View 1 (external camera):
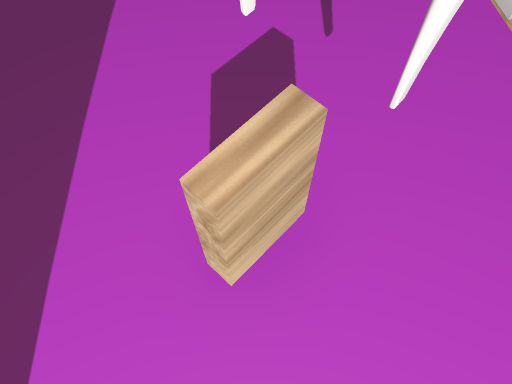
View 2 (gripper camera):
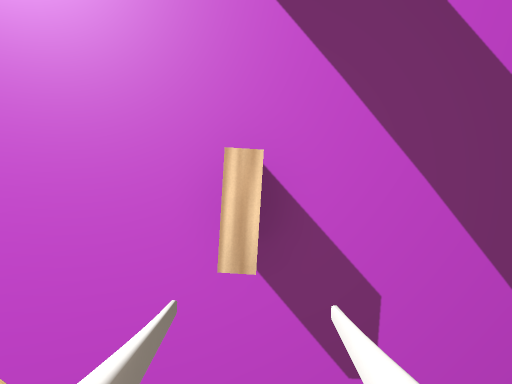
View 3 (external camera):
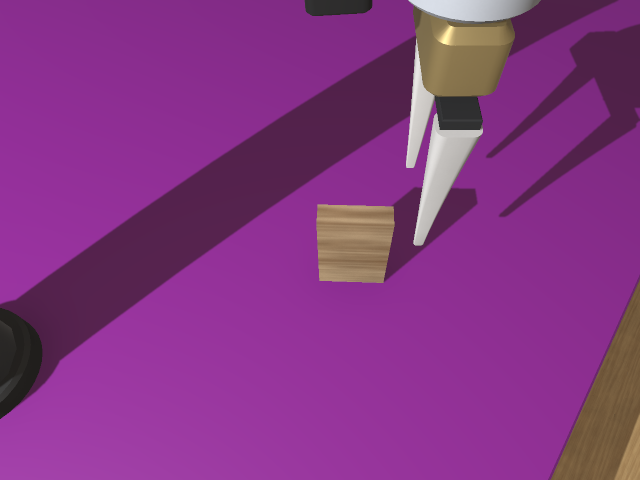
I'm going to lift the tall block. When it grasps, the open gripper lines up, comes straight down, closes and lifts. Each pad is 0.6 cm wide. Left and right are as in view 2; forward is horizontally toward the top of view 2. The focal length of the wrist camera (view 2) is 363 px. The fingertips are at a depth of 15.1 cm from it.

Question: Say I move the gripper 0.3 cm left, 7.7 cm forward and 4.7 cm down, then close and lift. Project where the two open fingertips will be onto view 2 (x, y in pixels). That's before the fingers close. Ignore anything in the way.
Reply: [189, 135] and [307, 139]

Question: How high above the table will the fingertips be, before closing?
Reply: 4.2 cm

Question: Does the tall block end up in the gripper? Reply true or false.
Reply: false

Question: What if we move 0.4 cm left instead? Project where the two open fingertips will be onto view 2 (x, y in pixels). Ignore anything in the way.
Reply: [168, 306] and [322, 311]

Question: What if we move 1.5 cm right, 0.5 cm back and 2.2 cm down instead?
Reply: [217, 300] and [351, 304]
